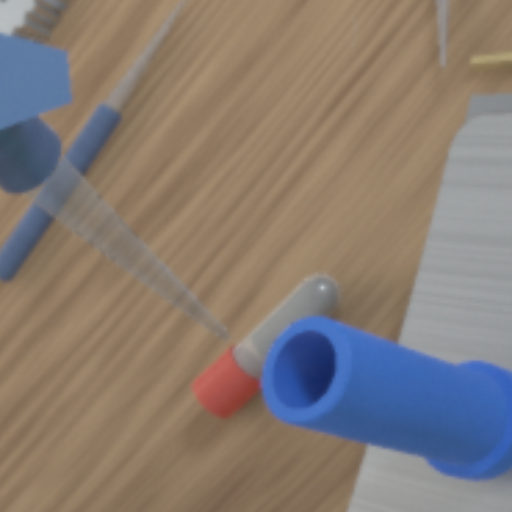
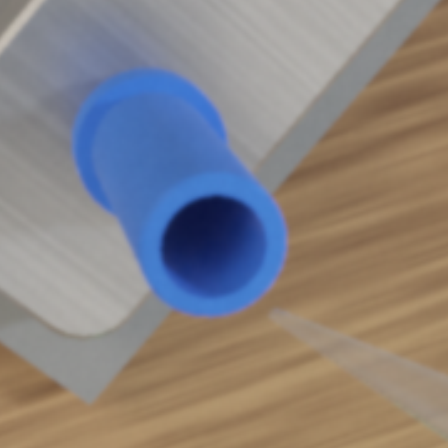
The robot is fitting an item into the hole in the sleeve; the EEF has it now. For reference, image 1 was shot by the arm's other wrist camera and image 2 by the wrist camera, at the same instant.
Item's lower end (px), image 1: x=227, y=337
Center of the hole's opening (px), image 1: x=303, y=369
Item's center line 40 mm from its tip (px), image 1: x=31, y=163
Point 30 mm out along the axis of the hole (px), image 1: x=137, y=312
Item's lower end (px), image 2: x=274, y=314
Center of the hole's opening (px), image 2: x=213, y=247
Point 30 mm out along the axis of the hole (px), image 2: x=284, y=356
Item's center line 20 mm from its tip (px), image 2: x=397, y=379
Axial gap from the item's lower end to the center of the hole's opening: 17.4 mm
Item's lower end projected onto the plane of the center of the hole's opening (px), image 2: x=235, y=255
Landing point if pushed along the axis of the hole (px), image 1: x=318, y=367
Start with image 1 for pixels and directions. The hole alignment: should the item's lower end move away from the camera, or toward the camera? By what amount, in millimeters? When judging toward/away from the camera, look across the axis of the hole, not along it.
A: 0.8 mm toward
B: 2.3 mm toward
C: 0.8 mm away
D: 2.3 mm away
D
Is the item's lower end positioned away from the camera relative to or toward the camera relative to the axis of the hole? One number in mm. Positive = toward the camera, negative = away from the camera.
+2.3
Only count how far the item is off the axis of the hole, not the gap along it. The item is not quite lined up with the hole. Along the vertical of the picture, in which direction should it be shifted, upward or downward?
Downward
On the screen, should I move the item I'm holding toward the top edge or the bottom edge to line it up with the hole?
bottom
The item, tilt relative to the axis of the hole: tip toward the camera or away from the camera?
Away
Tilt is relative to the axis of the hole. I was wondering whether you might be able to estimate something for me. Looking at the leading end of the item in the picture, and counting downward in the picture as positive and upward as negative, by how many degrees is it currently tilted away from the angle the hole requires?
+13.4°
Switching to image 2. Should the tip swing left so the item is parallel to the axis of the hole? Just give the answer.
No
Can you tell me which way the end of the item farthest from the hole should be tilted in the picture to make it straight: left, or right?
Left
